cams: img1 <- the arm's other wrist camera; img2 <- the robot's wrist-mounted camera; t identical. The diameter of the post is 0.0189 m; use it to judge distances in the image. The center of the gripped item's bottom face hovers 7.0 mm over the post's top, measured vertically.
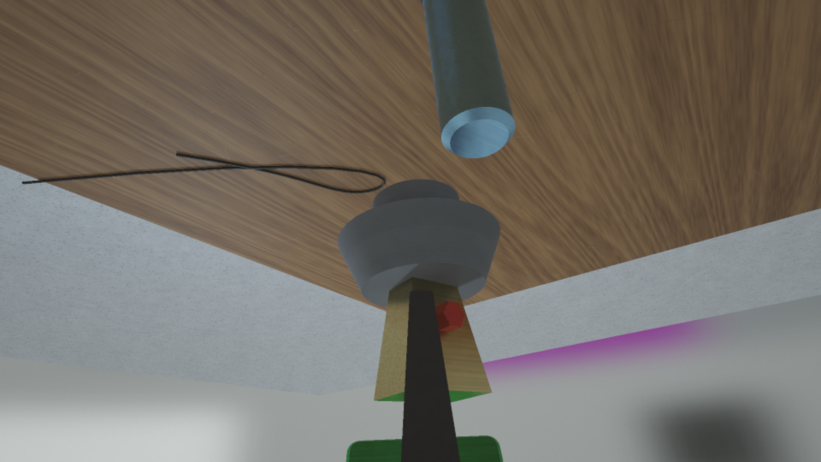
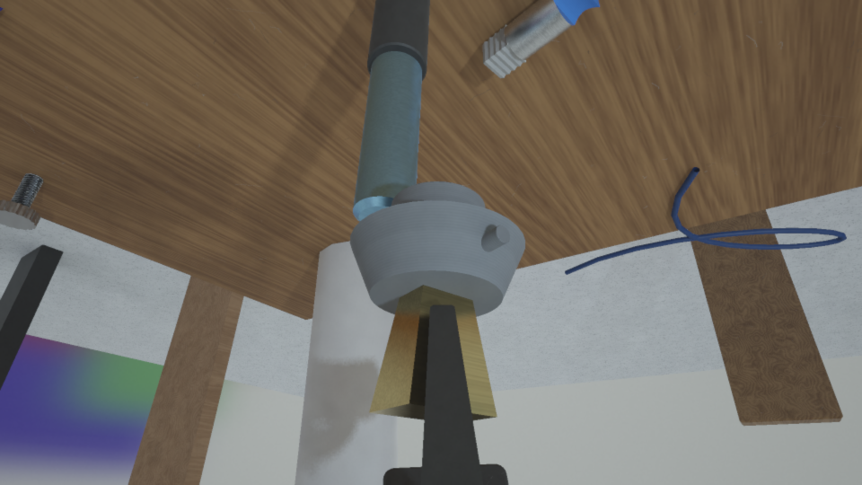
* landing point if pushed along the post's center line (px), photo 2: (438, 186)
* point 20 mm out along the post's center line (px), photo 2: (378, 279)

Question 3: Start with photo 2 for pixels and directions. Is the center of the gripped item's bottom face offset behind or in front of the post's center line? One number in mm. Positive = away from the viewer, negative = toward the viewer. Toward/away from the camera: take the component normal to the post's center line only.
-18.8

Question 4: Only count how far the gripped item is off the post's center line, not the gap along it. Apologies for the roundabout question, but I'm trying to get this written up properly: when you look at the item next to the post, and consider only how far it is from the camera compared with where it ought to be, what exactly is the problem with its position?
It's too close to the camera
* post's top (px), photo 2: (383, 219)
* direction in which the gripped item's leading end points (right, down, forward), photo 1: [-0.07, -0.88, 0.48]
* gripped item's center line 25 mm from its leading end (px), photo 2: (436, 297)

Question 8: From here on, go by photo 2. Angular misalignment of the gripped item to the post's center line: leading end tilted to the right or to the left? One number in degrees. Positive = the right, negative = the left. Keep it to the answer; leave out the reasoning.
0.0
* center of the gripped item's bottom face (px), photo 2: (438, 208)
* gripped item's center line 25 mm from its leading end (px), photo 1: (423, 287)
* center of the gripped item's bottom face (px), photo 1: (415, 204)
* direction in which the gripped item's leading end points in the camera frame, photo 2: [0.03, -0.88, 0.48]

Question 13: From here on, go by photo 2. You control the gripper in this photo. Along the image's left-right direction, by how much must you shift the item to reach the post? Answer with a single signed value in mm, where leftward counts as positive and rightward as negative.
+15.2 mm

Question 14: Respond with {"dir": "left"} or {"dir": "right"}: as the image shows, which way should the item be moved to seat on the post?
{"dir": "left"}
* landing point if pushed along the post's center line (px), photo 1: (413, 183)
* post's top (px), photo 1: (479, 139)
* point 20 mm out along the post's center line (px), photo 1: (491, 206)
